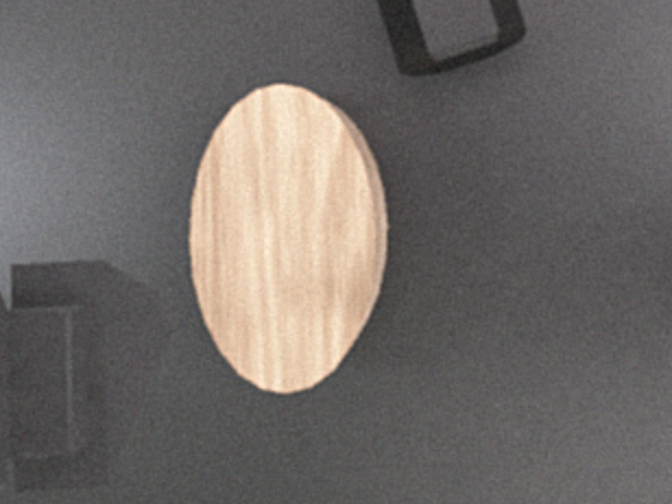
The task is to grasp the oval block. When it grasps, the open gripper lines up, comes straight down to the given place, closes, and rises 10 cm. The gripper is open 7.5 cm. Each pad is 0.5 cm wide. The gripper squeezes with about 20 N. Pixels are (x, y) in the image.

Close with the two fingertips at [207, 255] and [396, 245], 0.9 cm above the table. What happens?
It's held firmly, and lifts cleanly.
